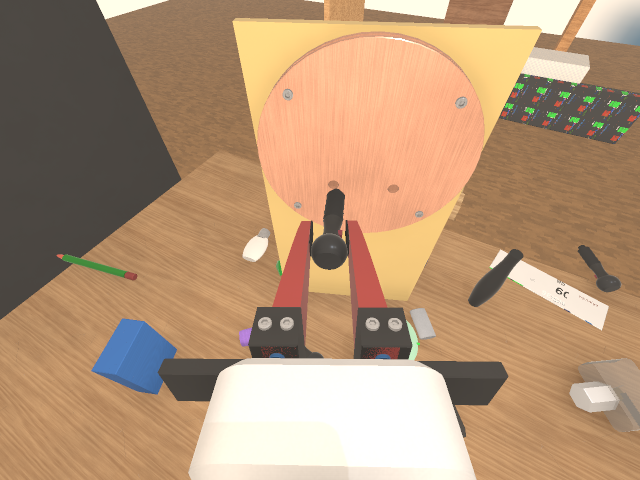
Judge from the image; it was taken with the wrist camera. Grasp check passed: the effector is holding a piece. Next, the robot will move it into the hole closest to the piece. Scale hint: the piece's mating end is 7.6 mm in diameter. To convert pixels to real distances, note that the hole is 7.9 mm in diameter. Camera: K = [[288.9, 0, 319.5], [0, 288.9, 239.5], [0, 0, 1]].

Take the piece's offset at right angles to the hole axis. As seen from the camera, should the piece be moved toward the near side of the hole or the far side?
near
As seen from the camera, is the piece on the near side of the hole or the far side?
far
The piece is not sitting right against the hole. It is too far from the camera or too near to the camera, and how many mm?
Too far from the camera, by 3 mm.
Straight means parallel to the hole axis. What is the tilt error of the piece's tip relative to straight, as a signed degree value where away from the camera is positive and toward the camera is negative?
+4°
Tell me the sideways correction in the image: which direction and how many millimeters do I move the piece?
Left, 3 mm
